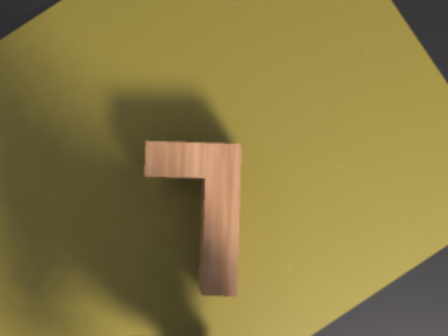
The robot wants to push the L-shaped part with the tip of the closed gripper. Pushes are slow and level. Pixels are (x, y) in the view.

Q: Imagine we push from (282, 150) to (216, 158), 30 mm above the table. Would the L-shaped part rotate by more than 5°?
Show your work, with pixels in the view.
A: In the view, it goes mostly left.
The center of mass is at (206, 201).
The push's line passes above the center of mass.
Pushing left, above the center of mass, turns it counterclockwise.
Answer: Yes
